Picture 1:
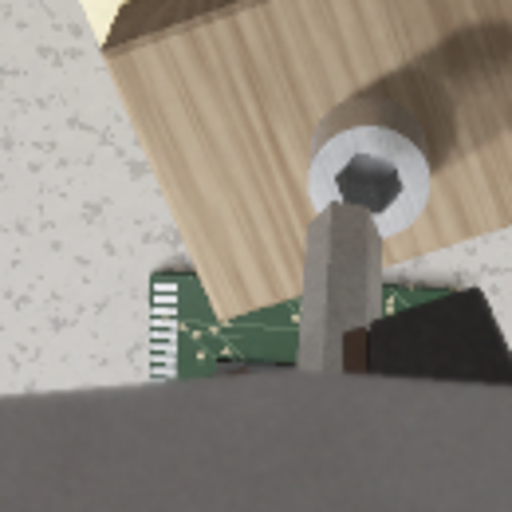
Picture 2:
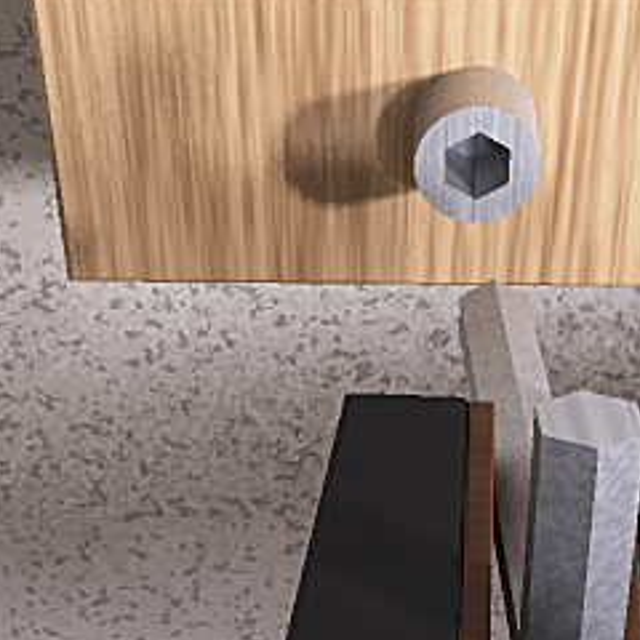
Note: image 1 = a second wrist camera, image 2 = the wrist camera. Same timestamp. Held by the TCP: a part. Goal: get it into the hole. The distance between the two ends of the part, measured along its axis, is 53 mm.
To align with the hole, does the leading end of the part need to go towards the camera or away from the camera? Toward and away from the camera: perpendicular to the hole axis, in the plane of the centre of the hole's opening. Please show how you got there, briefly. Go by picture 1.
Picture 1: tip at (344, 229), hole at (369, 183)
Picture 2: tip at (491, 311), hole at (477, 166)
Let g be the gap along the axis, d the offset away from picture 1's camera, and s the offset to the right in picture 1
s ≈ -2.3 mm
In picture 1 it looks 3.9 mm out along the axis: 0.37 g + 0.93 d + 0.02 s = 3.9
In picture 2 it looks 12.2 mm out along the axis: 0.46 g - 0.8 d - 0.38 s = 12.2
Solving: g = 18.9 mm, d = -3.3 mm
Answer: Away
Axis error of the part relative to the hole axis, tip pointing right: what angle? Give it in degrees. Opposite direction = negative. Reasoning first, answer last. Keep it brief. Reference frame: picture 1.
Tip at (344, 229)
10 mm back along its center line: (342, 292)
If it were straight, that would be at (343, 278)
The difference has a component of 1.4 px left
At about 12.26 px/mm, that's 1.4 / 12.26 = 0.1 mm
Its tail end leans asin(0.1 / 10) = 1° that way, so its tip points right
Answer: 1
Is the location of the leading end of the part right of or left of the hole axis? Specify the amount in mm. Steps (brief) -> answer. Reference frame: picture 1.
Tip at (344, 229), hole at (369, 183)
Gap along the axis ≈ 18.8 mm
Pushed straight in, it lands at (345, 151)
Its miss has a component of 23.5 px left
Scale that way ≈ 10.36 px/mm
Offset = 23.5 / 10.36 = 2.3 mm
Answer: Left, 2.3 mm
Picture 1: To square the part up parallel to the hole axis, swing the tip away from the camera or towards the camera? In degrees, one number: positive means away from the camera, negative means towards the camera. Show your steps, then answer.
Tip at (344, 229)
10 mm back along its center line: (342, 292)
If it were straight, that would be at (343, 278)
The difference has a component of 14.1 px away from the camera
At about 11.09 px/mm, that's 14.1 / 11.09 = 1.3 mm
Its tail end leans asin(1.3 / 10) = 7° that way, so its tip points towards the camera
Answer: 7
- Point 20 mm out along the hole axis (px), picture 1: (370, 270)
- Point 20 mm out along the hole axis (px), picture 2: (483, 278)
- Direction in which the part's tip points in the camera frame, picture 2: [-0.01, -0.58, 0.82]
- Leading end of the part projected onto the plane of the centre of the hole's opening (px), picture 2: (485, 204)
